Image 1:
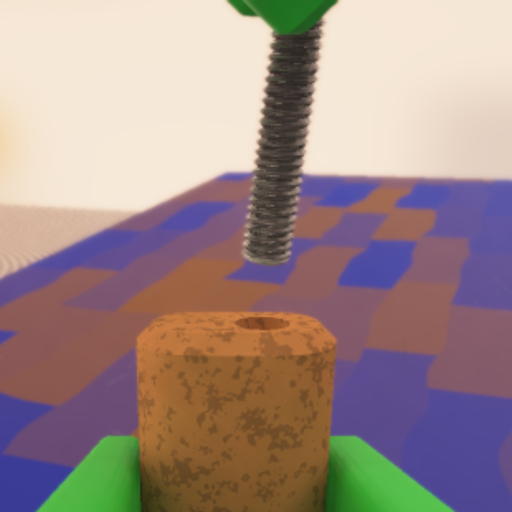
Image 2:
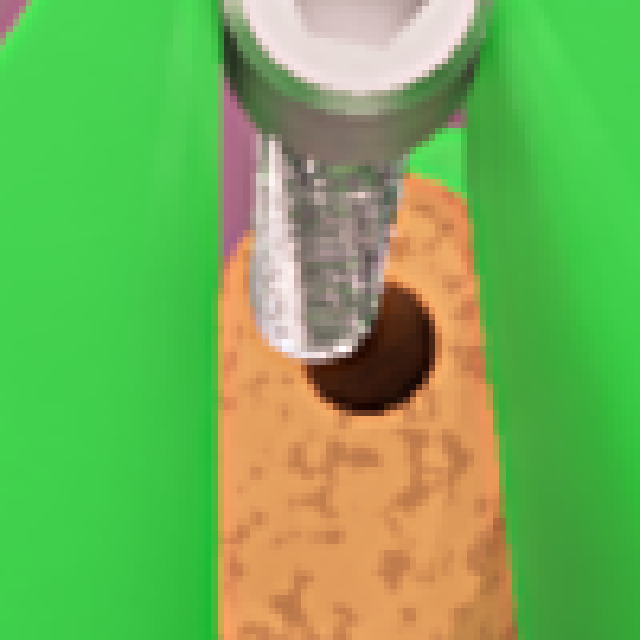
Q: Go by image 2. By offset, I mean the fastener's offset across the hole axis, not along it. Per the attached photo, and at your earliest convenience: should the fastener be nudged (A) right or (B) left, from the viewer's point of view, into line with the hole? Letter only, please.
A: A
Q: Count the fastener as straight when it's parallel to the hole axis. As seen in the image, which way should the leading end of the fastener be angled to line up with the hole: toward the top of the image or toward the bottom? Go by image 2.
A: top
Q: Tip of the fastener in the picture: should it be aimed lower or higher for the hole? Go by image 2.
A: higher
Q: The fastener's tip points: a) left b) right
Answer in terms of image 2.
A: a
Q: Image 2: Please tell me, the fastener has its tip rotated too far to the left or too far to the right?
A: Too far to the left.
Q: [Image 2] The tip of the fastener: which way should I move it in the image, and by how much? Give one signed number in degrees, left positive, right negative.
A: -12°
